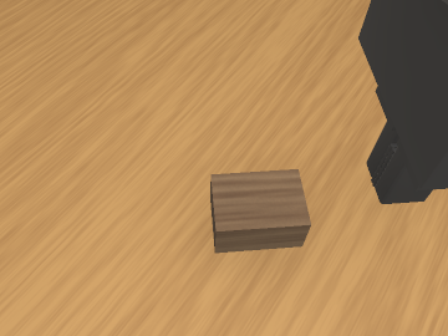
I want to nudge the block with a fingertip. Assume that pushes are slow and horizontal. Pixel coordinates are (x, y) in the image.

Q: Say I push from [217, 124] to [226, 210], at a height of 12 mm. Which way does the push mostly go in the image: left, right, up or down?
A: down

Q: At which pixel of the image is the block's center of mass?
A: [256, 210]

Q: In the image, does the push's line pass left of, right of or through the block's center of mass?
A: Left of it

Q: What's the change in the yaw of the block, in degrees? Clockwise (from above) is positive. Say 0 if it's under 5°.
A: -41
